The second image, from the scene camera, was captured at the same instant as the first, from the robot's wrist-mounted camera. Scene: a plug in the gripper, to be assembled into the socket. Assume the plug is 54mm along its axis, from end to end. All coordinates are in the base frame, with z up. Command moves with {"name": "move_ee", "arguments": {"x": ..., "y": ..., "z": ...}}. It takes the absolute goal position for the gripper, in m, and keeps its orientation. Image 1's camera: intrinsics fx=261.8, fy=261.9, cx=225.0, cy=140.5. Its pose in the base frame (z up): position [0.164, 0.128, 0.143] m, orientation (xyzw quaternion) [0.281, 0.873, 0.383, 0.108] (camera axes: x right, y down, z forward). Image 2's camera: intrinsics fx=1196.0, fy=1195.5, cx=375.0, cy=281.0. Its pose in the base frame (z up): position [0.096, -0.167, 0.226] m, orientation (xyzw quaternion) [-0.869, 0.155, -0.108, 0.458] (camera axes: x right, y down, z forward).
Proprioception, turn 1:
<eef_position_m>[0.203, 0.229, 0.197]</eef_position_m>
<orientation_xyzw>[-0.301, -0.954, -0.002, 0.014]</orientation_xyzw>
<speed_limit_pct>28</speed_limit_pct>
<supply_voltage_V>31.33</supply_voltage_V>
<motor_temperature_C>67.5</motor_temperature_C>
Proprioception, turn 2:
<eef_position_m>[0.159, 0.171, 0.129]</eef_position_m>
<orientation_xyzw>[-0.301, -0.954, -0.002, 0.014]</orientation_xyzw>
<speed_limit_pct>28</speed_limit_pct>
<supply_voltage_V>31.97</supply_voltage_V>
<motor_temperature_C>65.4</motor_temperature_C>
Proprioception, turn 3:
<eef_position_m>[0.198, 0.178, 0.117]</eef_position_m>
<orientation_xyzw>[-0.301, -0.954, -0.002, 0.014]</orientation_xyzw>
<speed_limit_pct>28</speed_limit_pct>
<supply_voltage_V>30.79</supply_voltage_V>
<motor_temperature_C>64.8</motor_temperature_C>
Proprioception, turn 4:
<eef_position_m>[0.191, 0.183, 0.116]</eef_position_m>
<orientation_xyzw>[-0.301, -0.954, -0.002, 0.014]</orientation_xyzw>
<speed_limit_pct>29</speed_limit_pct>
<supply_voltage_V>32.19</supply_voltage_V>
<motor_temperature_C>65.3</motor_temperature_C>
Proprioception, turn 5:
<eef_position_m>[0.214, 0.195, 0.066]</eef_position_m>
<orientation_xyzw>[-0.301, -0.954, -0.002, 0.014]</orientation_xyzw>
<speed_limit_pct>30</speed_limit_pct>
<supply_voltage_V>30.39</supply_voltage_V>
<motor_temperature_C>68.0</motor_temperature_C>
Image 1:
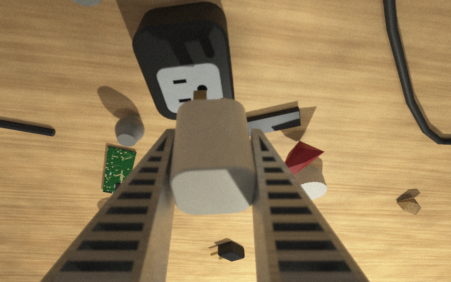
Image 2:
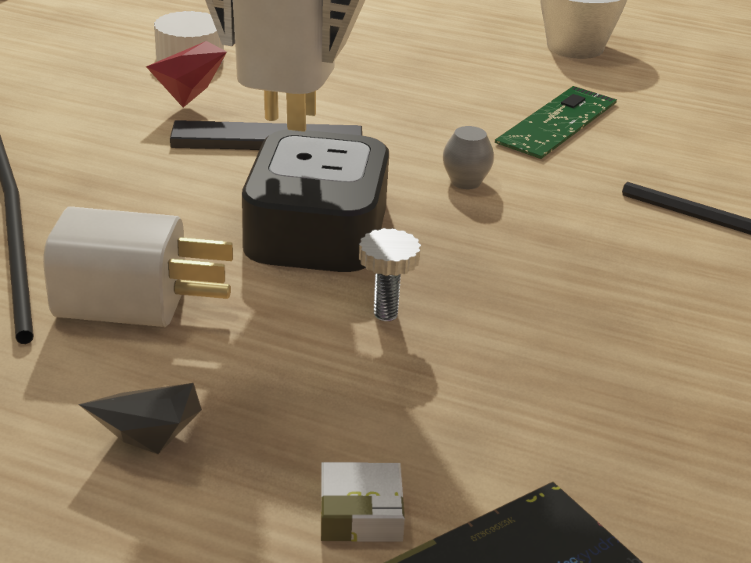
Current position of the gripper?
[0.214, 0.195, 0.066]

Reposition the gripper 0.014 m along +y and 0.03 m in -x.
{"name": "move_ee", "arguments": {"x": 0.184, "y": 0.209, "z": 0.066}}

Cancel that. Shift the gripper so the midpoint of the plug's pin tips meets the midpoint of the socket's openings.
{"name": "move_ee", "arguments": {"x": 0.225, "y": 0.192, "z": 0.051}}
